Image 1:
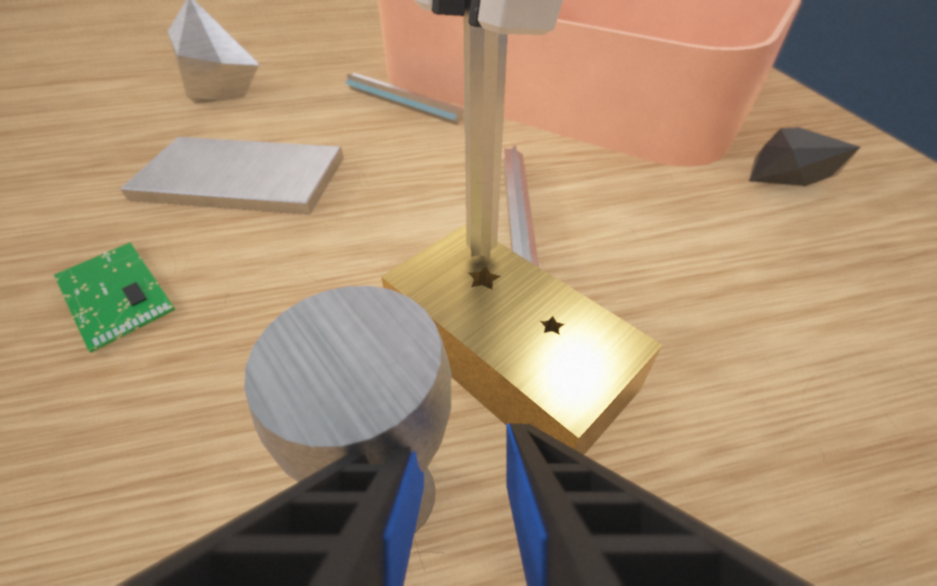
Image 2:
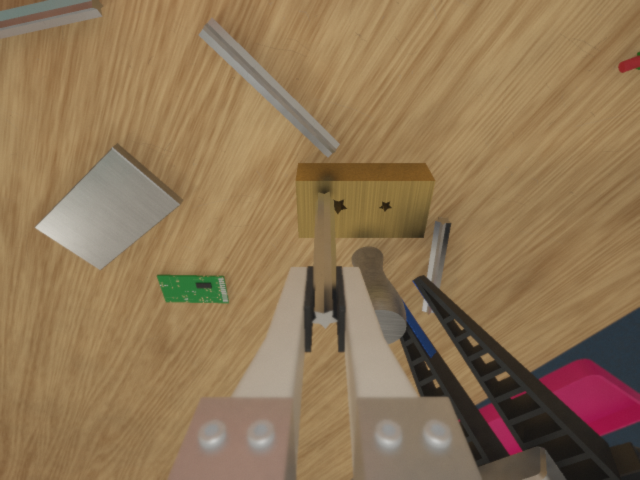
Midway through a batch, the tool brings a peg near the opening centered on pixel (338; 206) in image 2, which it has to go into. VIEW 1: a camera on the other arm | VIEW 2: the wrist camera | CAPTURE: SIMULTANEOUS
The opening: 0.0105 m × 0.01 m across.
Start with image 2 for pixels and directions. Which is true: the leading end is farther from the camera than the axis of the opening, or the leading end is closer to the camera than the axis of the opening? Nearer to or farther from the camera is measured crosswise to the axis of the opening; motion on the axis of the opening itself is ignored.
Closer
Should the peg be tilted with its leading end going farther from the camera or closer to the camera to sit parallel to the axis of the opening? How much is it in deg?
0 deg
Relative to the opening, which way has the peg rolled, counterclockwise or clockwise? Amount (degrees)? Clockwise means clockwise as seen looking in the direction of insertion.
Counterclockwise, 4 deg
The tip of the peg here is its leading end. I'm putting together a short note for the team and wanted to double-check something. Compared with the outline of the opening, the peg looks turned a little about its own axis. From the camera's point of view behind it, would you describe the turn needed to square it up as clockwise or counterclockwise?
Clockwise
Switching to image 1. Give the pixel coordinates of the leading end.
[481, 248]
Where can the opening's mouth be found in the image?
[483, 278]
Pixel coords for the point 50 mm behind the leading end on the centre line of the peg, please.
[484, 88]
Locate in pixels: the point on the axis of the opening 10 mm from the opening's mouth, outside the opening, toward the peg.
[484, 253]
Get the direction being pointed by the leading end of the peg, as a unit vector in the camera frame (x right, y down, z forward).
[0.01, 0.69, 0.72]
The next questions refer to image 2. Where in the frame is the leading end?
[324, 198]
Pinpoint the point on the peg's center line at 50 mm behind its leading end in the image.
[324, 258]
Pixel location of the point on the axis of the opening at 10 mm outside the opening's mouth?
[338, 216]
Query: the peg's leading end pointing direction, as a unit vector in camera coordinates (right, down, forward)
[0.00, -0.59, 0.80]
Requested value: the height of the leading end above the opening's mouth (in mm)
3.1 mm
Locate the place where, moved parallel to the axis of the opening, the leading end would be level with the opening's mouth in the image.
[324, 195]
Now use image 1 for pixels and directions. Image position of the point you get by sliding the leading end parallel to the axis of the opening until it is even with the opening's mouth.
[481, 256]
